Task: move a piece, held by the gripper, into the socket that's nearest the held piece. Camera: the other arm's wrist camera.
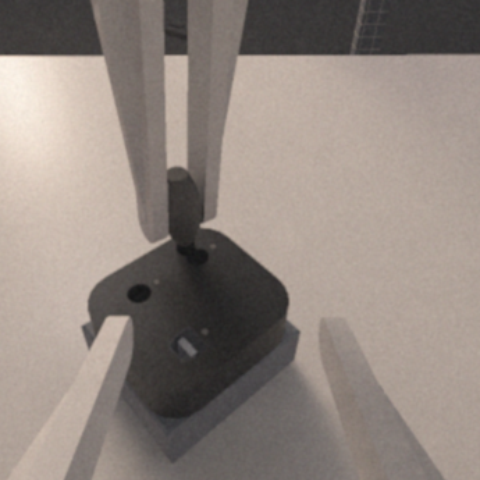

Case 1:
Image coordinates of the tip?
x=185, y=249
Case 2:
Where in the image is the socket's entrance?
x=198, y=256
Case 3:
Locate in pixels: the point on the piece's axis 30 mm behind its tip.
x=177, y=183
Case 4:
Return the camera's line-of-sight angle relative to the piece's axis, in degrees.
41 degrees
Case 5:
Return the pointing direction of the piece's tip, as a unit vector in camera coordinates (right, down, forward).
[0.03, 0.70, 0.72]
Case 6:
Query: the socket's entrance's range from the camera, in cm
17.0 cm
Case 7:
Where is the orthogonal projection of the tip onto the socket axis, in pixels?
x=197, y=253
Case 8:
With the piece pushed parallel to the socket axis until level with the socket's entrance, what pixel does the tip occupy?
x=186, y=252
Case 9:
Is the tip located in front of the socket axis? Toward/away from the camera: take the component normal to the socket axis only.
no
